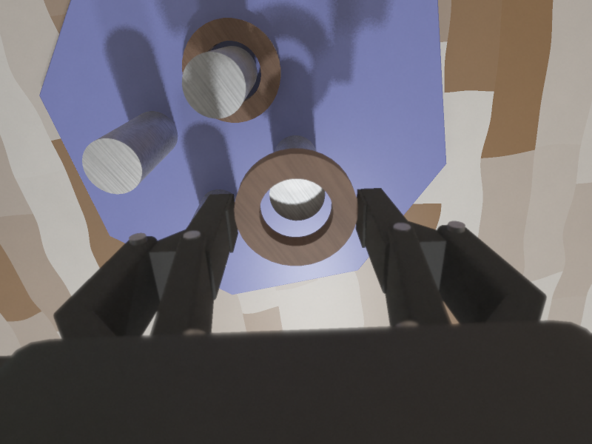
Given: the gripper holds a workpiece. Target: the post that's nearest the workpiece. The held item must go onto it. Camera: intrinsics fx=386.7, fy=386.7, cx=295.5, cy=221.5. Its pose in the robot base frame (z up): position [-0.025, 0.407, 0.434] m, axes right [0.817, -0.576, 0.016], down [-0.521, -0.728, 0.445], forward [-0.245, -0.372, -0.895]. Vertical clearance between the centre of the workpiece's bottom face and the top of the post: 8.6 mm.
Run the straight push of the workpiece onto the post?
Yes. It's lined up and straight, so slide it straight on.
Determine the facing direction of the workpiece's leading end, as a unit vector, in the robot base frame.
[0.00, 0.00, -1.00]
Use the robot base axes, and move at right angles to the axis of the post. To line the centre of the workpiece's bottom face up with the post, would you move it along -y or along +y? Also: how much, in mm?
0 mm
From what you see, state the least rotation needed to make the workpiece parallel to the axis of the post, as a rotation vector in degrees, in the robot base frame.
[0, 0, 0]
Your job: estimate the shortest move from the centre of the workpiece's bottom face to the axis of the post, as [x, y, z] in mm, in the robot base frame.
[0.9, 0.1, 0.0]
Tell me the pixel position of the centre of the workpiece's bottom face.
[295, 205]
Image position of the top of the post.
[297, 195]
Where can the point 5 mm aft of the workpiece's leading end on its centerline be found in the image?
[296, 211]
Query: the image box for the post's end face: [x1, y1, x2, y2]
[269, 169, 325, 220]
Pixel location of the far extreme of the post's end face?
[298, 220]
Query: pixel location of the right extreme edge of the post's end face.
[325, 194]
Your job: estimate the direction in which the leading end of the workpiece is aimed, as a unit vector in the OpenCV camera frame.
[-0.02, -0.45, 0.90]
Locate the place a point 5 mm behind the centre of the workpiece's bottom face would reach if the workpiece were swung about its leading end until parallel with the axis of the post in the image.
[296, 211]
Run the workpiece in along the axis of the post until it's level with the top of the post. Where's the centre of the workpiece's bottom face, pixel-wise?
[295, 197]
